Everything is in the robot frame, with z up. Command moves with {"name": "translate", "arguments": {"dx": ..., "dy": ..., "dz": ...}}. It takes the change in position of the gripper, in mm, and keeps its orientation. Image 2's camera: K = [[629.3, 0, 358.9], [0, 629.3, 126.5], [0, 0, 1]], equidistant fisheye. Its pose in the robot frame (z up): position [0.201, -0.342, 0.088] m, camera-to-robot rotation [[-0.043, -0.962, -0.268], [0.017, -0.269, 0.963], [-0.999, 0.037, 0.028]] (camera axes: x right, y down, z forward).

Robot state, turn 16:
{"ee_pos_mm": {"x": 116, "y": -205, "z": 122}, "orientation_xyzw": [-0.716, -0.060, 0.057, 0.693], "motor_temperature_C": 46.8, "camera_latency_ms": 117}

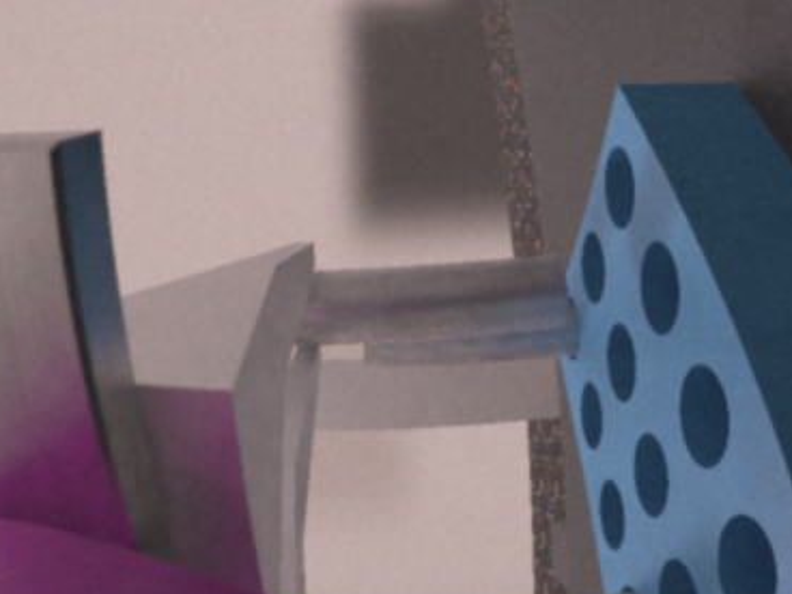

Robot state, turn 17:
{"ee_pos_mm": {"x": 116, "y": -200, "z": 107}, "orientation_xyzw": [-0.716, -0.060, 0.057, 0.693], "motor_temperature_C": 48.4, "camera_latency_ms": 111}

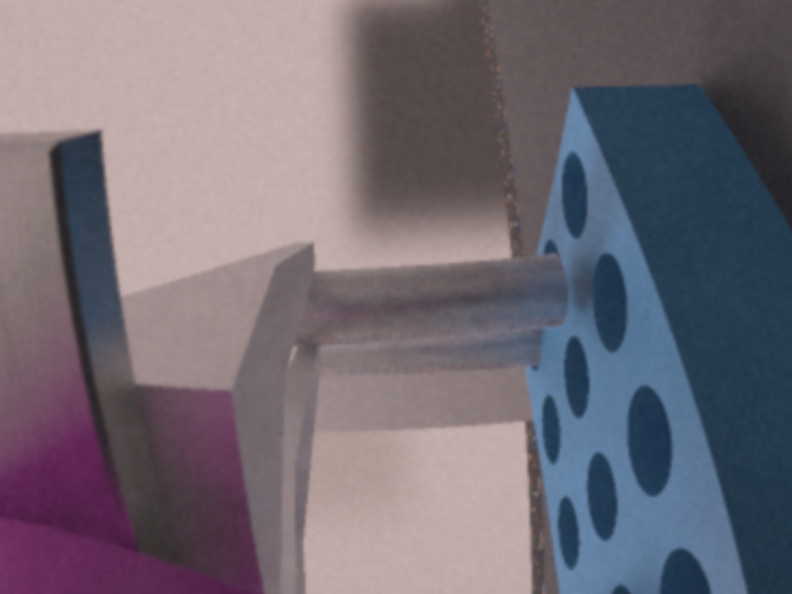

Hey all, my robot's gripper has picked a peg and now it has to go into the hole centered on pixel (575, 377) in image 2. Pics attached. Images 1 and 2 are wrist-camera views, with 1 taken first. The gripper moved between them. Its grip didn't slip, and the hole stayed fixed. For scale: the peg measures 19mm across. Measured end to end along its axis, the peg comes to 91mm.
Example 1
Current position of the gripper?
{"x": 116, "y": -200, "z": 107}
